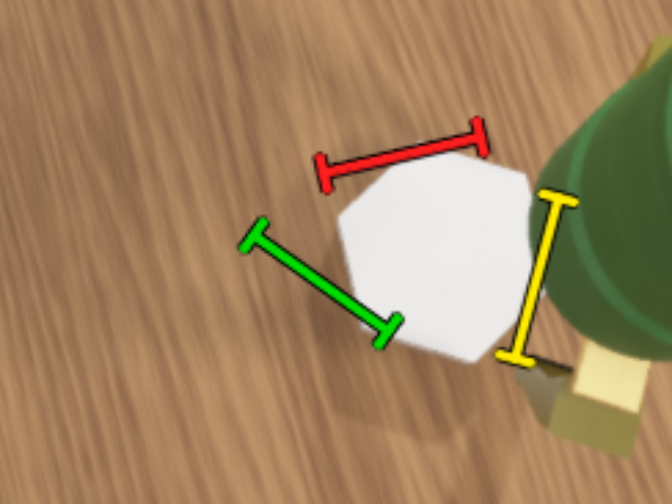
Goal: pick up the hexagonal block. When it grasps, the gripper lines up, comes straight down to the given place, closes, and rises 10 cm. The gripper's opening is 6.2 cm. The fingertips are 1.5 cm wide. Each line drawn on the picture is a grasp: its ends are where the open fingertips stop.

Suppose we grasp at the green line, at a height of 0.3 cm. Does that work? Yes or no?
No
